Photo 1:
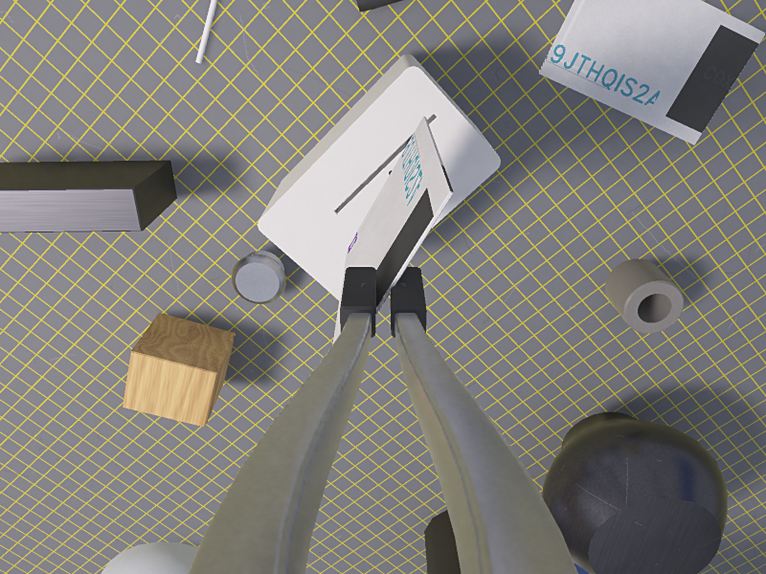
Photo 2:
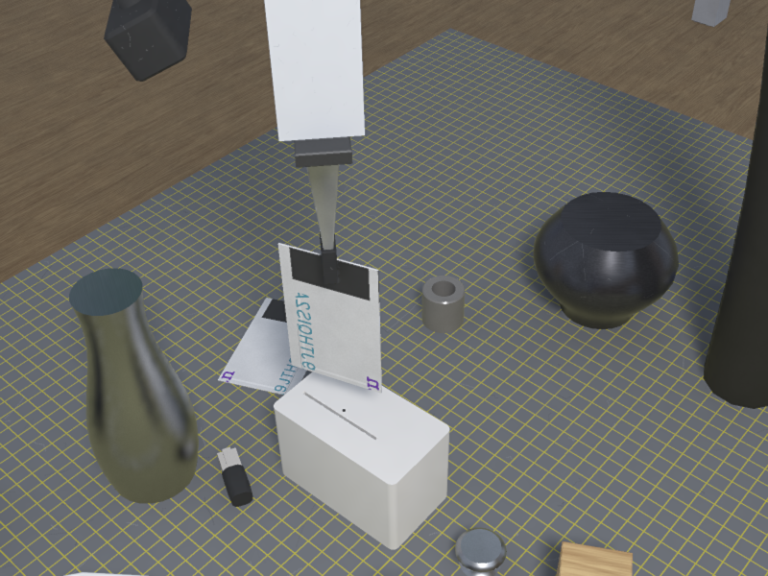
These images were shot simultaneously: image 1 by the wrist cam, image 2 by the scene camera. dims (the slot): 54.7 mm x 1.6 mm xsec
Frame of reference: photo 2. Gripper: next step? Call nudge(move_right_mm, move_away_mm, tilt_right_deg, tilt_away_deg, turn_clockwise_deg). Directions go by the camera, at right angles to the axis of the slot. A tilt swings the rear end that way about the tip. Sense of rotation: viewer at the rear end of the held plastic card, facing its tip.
nudge(0.2, -0.2, 0, 0, 16)
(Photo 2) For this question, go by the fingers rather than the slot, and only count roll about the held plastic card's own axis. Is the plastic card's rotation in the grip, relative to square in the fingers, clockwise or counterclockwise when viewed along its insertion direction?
Clockwise
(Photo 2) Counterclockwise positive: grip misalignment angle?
-29°
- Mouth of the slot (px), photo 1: (383, 165)
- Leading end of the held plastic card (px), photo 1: (384, 185)
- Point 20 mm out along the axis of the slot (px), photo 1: (383, 179)
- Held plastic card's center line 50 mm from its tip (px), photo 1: (384, 237)
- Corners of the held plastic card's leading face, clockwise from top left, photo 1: (421, 119), (423, 120), (351, 246), (348, 245)
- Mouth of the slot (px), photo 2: (339, 414)
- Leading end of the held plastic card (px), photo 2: (336, 378)
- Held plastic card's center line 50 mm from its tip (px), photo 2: (331, 310)
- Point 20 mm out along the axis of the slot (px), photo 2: (337, 390)
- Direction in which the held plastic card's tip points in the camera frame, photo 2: [0.02, 0.75, 0.66]
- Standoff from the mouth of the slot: 29.1 mm
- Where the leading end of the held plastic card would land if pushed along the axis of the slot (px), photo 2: (338, 414)
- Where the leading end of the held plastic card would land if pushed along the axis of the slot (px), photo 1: (384, 165)
